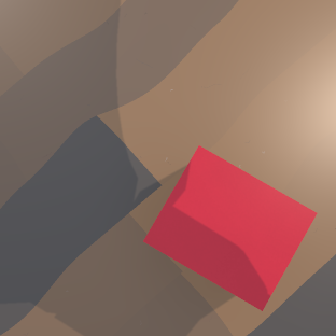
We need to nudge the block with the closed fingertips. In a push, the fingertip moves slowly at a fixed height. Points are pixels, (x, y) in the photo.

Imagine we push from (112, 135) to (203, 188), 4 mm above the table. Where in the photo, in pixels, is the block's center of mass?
(222, 227)

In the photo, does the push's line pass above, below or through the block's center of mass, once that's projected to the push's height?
Above it

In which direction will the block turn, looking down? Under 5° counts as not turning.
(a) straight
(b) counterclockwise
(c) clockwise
c
